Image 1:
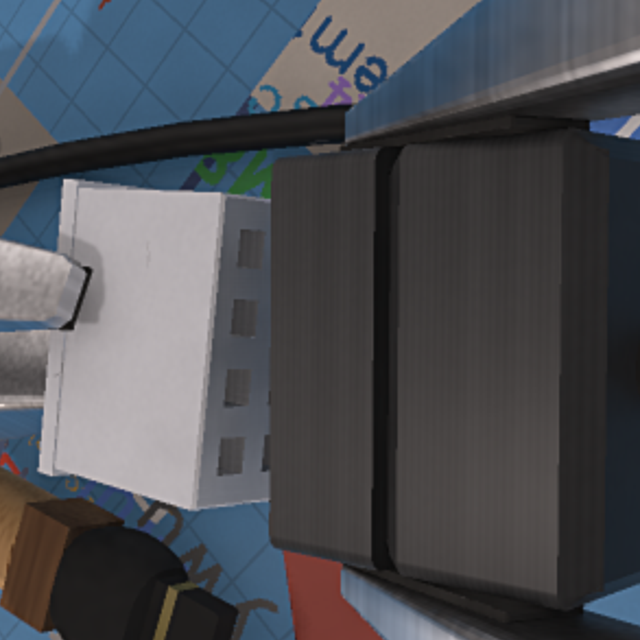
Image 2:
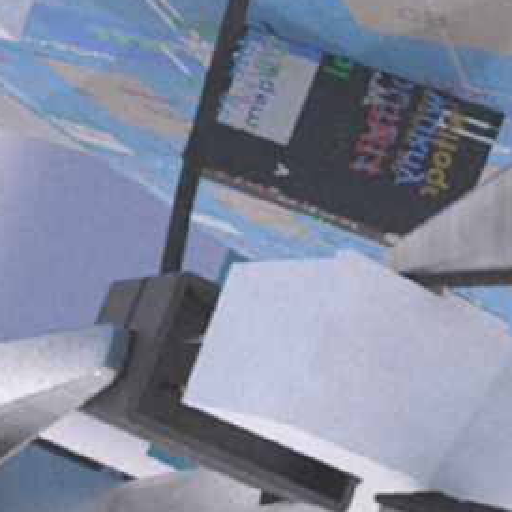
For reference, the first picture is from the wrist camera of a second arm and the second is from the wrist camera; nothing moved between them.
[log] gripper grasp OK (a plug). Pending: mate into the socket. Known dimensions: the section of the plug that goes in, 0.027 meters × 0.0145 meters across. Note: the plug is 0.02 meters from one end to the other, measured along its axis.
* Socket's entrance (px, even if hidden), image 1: (339,350)
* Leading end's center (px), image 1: (263,353)
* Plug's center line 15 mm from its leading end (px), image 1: (140,333)
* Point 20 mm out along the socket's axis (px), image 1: (157,340)
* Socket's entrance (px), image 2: (266,396)
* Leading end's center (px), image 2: (311,380)
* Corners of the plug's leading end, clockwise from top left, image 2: (230,262), (428,361), (385,488), (180,401)
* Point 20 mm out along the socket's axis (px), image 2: (370,409)
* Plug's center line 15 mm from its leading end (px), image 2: (410,393)
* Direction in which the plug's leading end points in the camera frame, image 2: [-0.39, -0.04, 0.92]
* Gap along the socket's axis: 9 mm
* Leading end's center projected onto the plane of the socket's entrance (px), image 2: (268,376)
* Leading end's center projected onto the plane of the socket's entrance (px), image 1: (354,358)
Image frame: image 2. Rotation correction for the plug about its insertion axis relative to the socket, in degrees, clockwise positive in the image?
+2.1
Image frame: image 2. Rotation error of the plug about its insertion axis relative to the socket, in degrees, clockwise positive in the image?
-2.1
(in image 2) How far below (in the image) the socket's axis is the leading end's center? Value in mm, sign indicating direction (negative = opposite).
-2
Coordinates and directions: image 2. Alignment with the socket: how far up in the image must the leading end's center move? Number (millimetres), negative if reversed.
-2
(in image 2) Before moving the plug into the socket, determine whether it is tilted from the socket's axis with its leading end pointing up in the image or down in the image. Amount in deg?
Up, 1.4°
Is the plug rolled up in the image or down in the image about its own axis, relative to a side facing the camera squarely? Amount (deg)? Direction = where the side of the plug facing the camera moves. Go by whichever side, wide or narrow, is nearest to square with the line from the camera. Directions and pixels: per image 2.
Up, 14.3°
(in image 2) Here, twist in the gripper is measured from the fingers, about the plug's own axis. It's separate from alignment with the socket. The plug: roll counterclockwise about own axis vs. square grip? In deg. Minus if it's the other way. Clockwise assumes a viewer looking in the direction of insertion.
-21.1
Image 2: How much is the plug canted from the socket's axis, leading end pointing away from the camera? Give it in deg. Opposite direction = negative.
-4.6
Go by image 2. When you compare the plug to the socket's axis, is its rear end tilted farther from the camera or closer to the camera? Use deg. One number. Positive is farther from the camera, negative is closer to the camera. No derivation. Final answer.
4.6
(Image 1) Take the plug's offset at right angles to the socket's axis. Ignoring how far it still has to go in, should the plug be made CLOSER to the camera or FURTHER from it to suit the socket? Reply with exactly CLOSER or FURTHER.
CLOSER
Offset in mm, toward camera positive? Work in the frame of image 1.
-2 mm
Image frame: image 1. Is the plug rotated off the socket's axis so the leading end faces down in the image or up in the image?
Down
